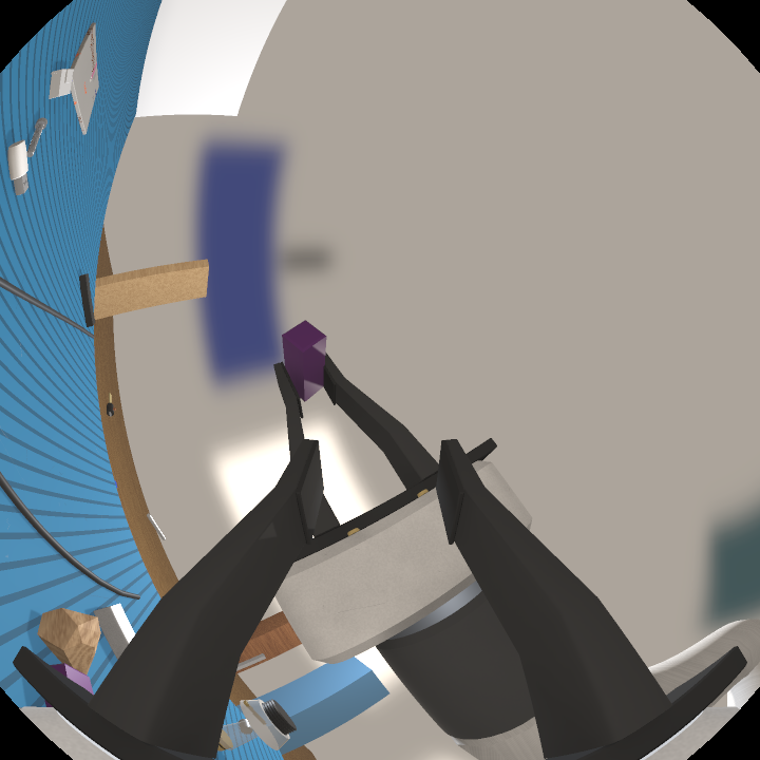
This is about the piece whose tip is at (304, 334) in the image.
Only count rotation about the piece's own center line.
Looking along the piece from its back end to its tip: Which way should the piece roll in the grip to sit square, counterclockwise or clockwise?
Counterclockwise

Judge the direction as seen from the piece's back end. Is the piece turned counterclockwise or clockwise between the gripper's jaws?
Clockwise

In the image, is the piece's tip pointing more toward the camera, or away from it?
Toward

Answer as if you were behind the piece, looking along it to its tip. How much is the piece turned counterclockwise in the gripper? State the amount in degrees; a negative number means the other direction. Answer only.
-20
